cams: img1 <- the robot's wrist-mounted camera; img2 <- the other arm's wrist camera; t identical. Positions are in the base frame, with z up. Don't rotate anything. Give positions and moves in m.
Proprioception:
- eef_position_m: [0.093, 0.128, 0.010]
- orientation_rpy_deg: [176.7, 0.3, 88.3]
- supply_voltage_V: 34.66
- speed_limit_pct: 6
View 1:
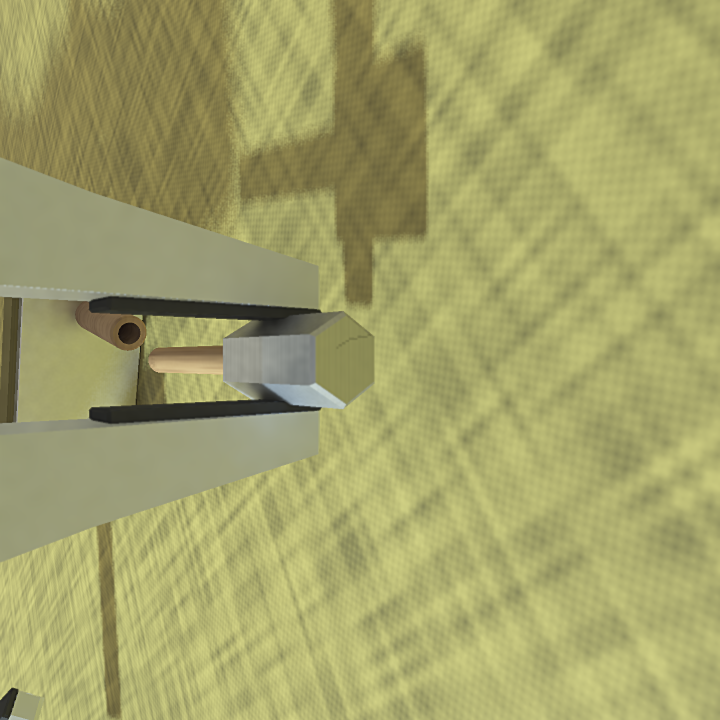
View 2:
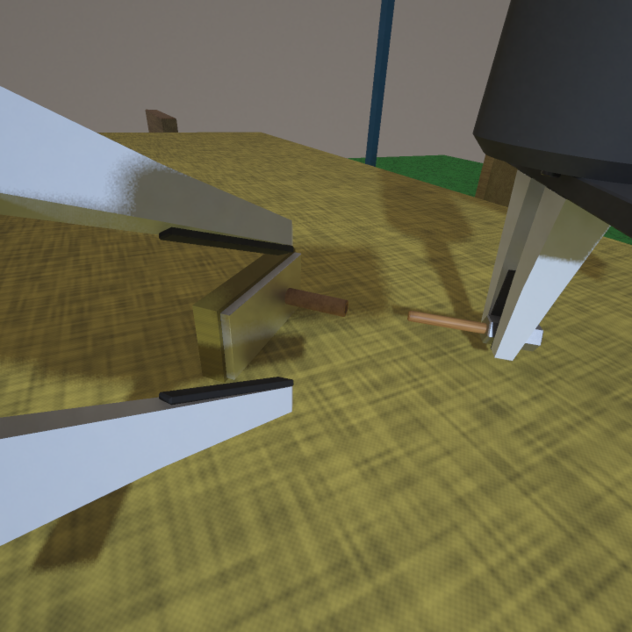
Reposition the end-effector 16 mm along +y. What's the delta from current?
[0.000, 0.016, 0.000]
